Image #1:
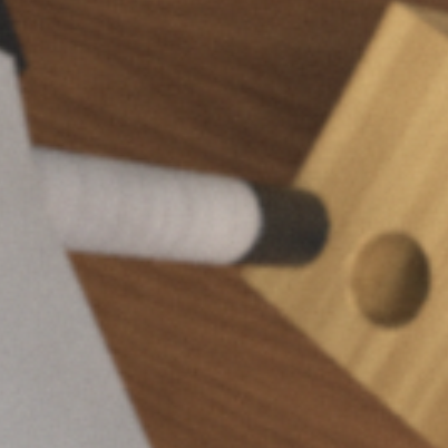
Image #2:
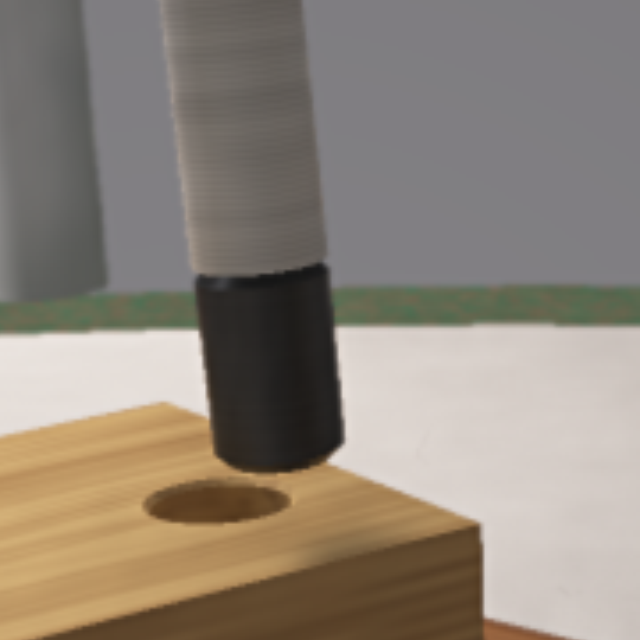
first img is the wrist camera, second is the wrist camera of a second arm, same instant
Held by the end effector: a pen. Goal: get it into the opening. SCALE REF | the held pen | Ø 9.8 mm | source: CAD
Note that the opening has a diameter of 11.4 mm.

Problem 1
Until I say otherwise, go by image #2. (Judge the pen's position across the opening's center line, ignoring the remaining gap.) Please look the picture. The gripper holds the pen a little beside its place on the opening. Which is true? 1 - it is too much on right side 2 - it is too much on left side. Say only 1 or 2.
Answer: 1
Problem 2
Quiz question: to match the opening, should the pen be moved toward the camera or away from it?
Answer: Away from it
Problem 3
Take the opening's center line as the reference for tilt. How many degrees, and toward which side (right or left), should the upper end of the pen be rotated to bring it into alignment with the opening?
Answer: 2° to the right
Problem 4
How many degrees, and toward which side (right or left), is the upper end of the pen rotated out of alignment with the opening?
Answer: 2° to the left
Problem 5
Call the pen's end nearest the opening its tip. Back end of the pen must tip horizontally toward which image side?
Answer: Right
